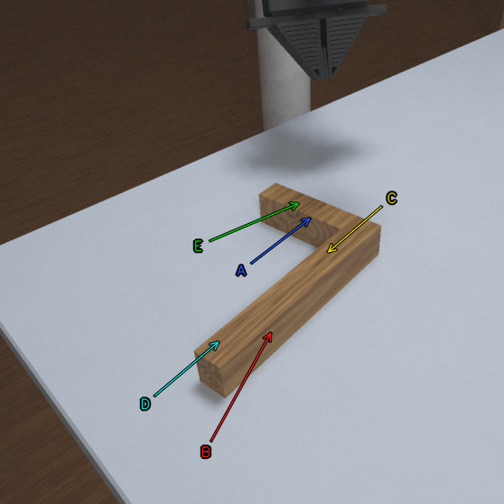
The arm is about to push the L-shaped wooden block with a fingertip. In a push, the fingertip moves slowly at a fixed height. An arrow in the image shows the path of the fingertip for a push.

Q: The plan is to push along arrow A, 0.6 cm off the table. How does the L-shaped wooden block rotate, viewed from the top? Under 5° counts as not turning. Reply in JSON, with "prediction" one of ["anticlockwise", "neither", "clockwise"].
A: {"prediction": "clockwise"}
